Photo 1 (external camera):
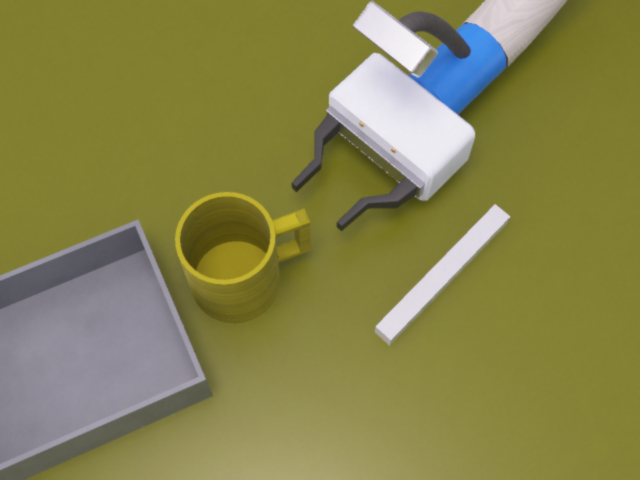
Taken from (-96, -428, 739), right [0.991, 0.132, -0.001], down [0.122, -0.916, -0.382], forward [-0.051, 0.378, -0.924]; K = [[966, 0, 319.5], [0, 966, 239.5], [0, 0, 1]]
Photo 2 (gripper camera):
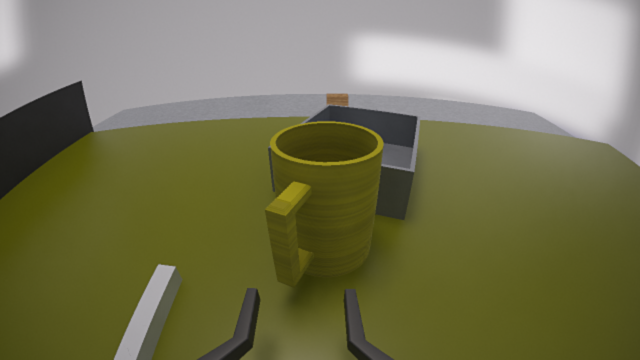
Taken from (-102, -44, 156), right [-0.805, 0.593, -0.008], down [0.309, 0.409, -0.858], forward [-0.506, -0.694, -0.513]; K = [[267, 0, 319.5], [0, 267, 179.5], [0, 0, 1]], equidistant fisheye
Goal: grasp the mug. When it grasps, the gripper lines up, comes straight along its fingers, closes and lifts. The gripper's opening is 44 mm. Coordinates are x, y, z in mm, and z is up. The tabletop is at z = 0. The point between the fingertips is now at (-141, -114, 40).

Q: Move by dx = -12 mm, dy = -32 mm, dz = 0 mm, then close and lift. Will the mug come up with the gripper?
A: Yes.
